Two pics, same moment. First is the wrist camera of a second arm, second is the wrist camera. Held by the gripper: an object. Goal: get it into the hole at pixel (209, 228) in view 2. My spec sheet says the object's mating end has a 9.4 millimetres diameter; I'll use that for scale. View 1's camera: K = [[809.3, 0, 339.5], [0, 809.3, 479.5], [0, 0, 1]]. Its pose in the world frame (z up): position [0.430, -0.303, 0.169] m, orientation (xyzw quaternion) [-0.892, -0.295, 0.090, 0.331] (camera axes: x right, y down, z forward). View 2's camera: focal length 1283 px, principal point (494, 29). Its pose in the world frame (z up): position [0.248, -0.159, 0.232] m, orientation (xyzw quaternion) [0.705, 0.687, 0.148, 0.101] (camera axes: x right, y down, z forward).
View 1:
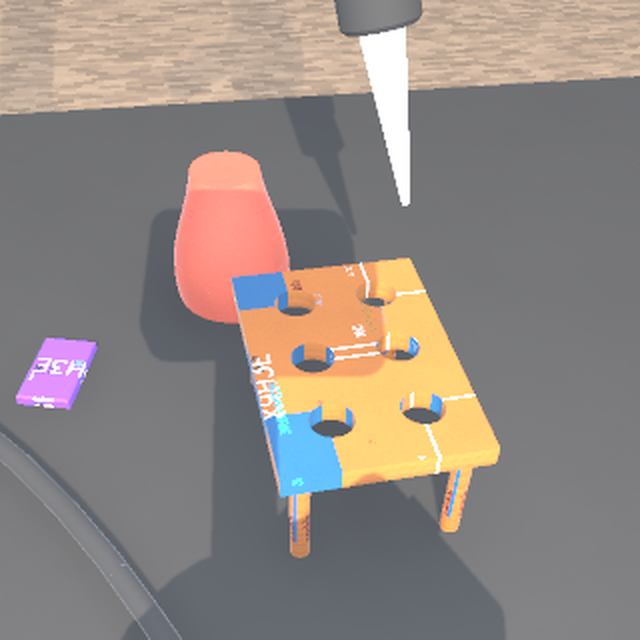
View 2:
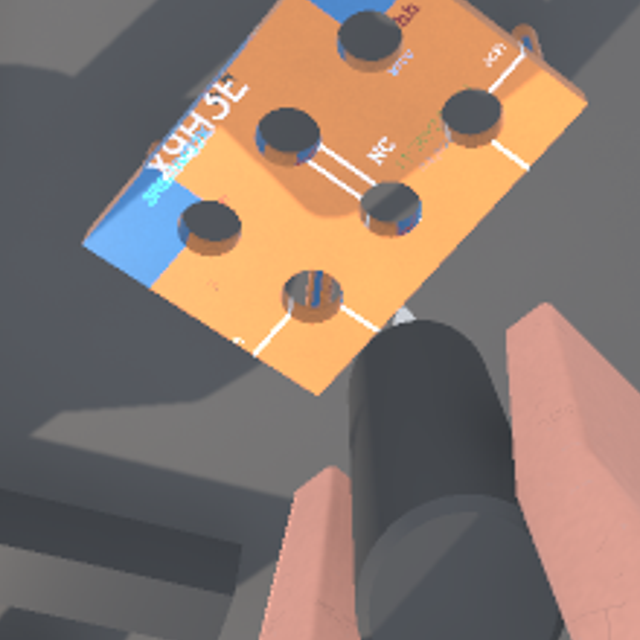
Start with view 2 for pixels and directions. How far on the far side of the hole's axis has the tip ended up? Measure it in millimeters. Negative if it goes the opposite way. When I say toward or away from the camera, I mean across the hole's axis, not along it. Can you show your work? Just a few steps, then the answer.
View 2: tip at (402, 313), hole at (209, 228)
View 1: tip at (406, 203), hole at (332, 420)
Let g be the gap along the axis, d the offset away from view 2's camera, and s the offset to the right in view 2
s ≈ 31.6 mm
In view 2 it looks 5.2 mm out along the axis: 0.5 g + 0.86 d - 0.12 s = 5.2
In view 1 it looks 48.2 mm out along the axis: 0.7 g - 0.51 d + 0.5 s = 48.2
Solving: g = 37.9 mm, d = -11.6 mm
Answer: -11.6

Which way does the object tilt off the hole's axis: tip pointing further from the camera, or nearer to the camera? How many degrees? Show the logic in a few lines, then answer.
Tip at (402, 313)
50 mm back along its center line: (427, 432)
If it were straight, that would be at (404, 570)
The difference has a component of 123.6 px nearer to the camera
At about 7.69 px/mm, that's 123.6 / 7.69 = 16.1 mm
Its rear end leans asin(16.1 / 50) = 19° that way, so its tip points further from the camera
Answer: further, 19°
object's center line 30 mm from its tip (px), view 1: (385, 53)
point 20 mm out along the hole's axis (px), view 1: (334, 354)
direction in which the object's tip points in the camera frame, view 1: [0.19, 0.79, 0.58]
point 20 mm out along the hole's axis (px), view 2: (192, 291)
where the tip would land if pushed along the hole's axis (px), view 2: (402, 191)
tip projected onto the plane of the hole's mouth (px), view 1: (391, 337)

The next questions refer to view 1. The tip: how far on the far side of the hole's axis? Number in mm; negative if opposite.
+31.1

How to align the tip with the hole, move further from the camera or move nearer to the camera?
nearer
